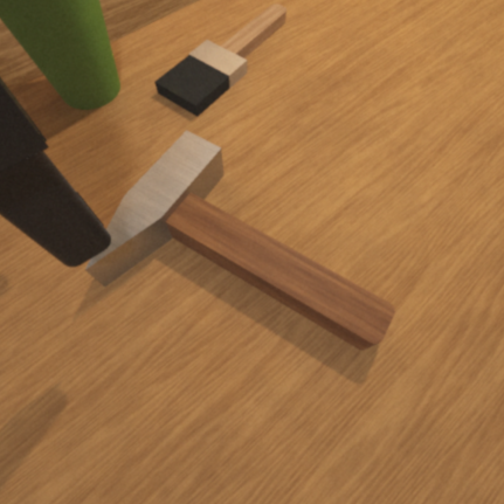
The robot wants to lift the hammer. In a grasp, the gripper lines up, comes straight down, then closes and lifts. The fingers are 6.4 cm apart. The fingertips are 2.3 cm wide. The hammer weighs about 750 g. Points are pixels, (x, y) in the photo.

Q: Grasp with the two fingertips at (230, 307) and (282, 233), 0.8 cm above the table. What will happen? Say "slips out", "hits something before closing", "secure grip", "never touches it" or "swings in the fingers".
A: swings in the fingers
